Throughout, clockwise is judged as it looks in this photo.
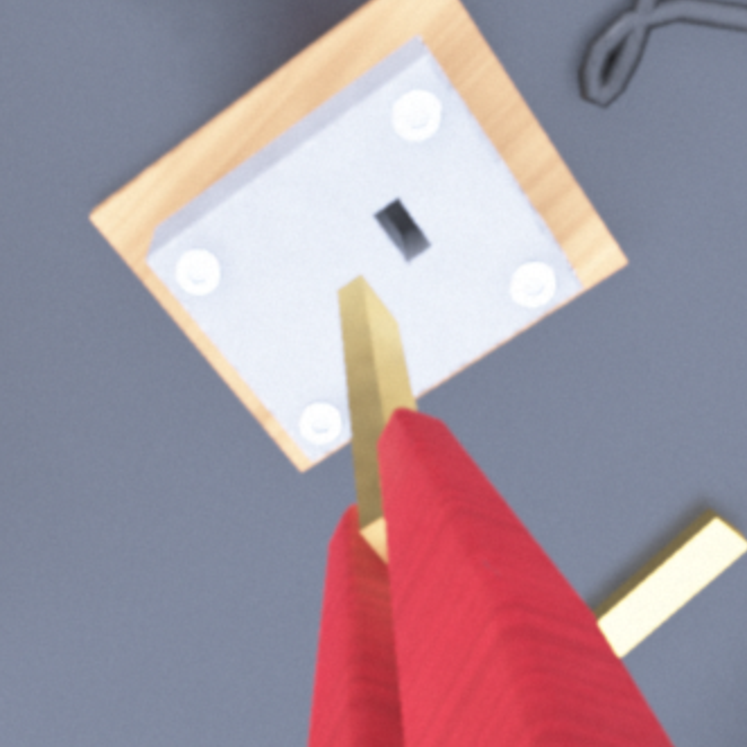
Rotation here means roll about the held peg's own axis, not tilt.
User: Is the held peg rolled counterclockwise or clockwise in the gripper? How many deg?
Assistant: Clockwise, 32 degrees
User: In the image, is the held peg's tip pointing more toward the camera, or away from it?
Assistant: Away
